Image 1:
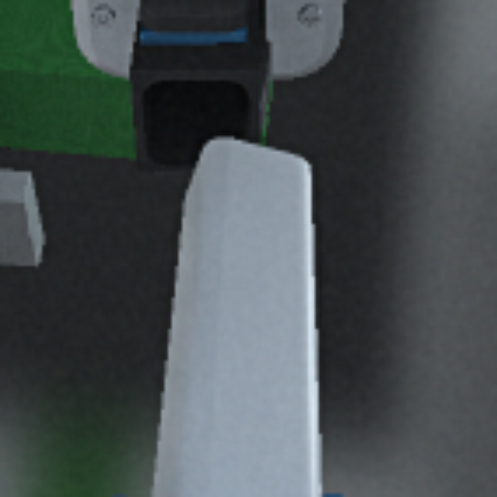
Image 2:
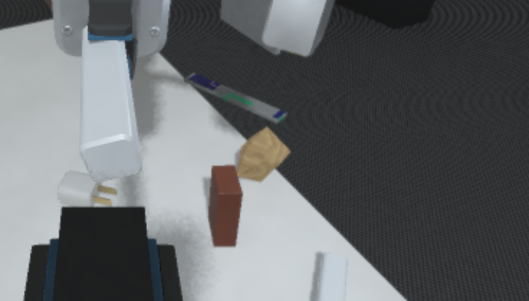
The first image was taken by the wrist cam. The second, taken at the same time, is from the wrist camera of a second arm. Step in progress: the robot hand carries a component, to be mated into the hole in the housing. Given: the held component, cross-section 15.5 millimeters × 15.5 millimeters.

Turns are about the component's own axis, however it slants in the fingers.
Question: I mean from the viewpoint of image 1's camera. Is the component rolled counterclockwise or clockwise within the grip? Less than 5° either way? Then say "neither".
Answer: clockwise
